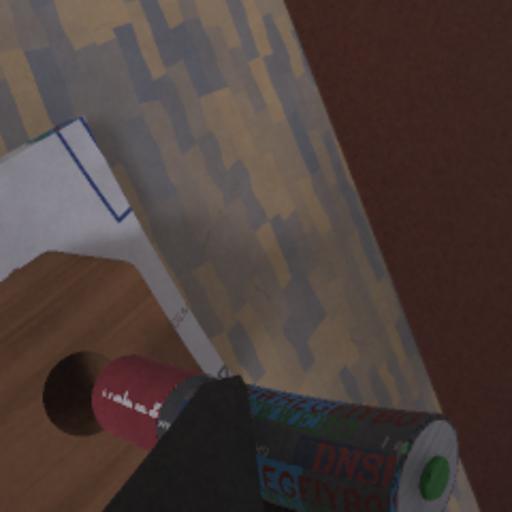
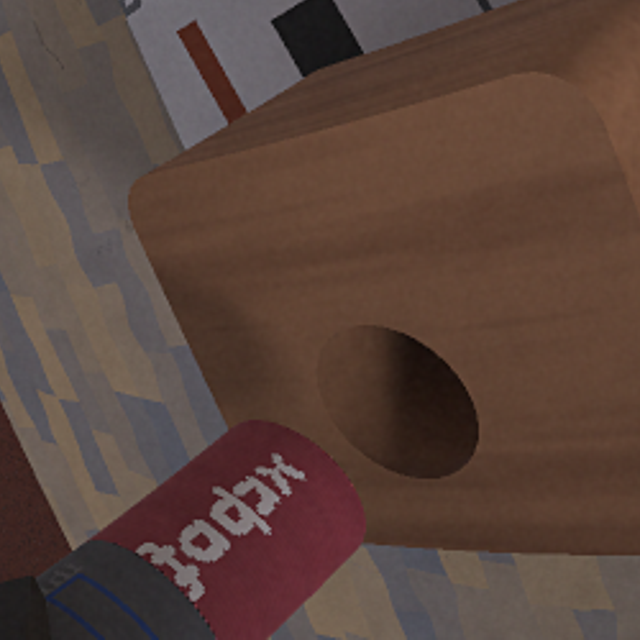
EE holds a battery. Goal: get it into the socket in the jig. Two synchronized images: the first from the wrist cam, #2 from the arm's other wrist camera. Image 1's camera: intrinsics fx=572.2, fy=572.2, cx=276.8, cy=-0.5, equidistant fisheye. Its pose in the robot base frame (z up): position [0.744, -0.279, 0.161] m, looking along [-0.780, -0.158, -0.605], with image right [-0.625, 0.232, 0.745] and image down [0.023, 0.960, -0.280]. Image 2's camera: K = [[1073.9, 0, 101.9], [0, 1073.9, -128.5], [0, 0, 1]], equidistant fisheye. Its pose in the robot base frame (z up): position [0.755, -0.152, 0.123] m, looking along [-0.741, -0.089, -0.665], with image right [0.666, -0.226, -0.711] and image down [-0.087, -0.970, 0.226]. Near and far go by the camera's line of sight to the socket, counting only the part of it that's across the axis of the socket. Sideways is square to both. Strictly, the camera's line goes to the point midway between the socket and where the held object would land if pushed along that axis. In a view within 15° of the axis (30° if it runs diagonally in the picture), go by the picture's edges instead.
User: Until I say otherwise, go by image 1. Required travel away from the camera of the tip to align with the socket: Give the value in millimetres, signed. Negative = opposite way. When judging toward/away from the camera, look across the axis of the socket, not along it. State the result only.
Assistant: -0.6

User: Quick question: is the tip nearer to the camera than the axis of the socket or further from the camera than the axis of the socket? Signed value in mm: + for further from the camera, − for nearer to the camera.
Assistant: 0.6

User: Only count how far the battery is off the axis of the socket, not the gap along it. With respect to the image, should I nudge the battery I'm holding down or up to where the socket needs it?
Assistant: down

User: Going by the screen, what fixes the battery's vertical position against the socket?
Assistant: Bring it lower

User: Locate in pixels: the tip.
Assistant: (130, 395)

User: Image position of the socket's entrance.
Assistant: (85, 394)

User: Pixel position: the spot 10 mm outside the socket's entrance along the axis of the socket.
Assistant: (109, 406)

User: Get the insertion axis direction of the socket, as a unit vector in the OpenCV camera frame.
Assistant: [-0.75, 0.28, 0.61]

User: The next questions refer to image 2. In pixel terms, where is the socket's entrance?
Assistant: (394, 404)

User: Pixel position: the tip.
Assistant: (293, 489)

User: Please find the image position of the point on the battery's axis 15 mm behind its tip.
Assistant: (193, 578)

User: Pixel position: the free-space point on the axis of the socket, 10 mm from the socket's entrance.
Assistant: (340, 459)

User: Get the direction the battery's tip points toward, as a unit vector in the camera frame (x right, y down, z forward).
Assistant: [0.71, -0.23, 0.67]

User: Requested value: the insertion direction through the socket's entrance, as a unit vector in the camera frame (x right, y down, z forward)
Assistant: [0.71, -0.23, 0.67]

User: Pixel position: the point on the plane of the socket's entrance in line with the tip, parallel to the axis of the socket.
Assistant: (371, 414)

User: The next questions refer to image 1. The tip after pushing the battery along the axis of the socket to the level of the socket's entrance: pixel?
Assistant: (94, 380)
